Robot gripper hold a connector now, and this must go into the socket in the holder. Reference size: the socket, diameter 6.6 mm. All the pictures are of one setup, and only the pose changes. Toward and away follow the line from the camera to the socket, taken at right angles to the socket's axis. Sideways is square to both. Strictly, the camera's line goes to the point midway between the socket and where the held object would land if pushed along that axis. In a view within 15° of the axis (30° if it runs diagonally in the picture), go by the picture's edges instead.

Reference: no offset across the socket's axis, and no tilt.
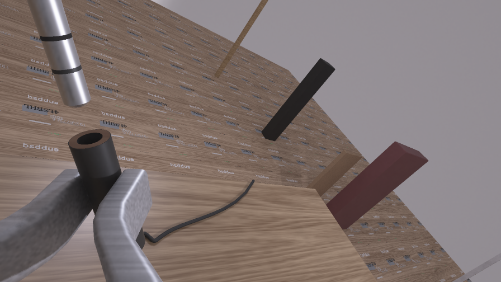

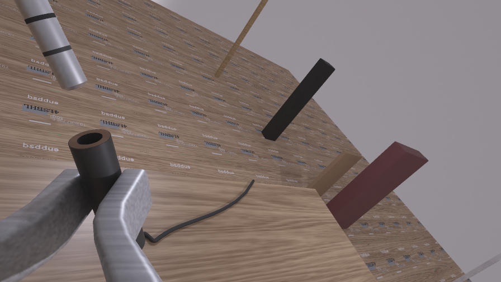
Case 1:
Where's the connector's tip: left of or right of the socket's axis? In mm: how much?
right, 0.7 mm
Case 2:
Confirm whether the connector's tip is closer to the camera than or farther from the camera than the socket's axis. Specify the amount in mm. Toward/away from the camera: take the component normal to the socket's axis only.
farther, 1.8 mm
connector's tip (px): (76, 87)
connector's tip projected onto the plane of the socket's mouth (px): (91, 135)
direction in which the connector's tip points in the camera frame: [0.24, 0.87, 0.43]

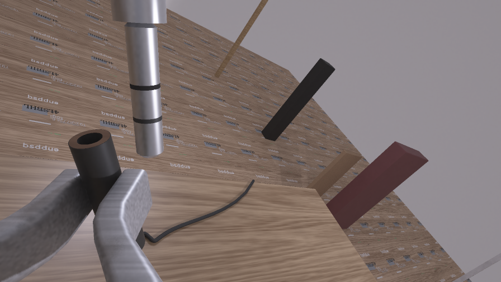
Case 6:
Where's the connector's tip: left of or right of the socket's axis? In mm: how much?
right, 12.9 mm
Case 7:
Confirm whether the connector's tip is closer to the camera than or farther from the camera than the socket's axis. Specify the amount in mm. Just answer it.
closer, 18.7 mm
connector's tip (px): (150, 153)
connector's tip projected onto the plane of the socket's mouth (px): (151, 160)
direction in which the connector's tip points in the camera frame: [-0.06, 0.91, 0.40]

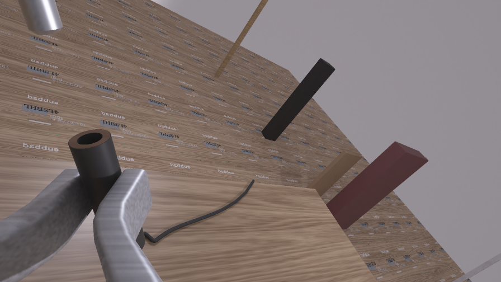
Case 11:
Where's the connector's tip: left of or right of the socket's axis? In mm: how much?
left, 1.4 mm
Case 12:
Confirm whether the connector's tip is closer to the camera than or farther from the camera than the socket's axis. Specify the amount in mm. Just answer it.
closer, 4.3 mm
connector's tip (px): (47, 32)
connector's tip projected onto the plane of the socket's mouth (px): (86, 147)
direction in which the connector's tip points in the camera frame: [-0.01, 0.84, 0.53]
